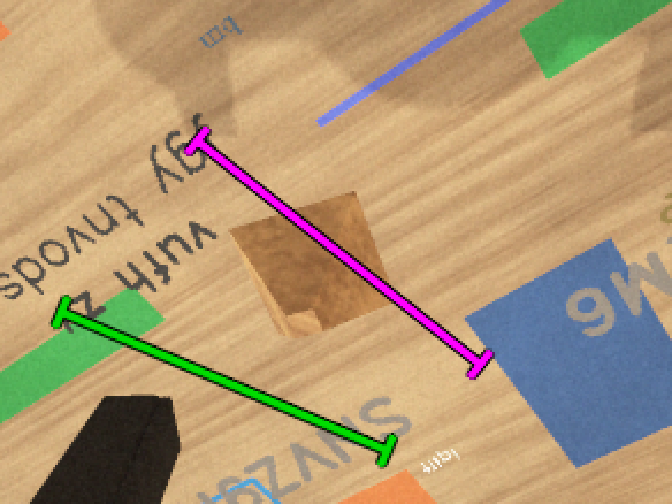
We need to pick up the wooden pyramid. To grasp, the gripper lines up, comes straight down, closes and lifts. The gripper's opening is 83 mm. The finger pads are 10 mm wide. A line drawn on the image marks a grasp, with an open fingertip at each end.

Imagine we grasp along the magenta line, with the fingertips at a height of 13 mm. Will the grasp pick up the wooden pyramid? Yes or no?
No
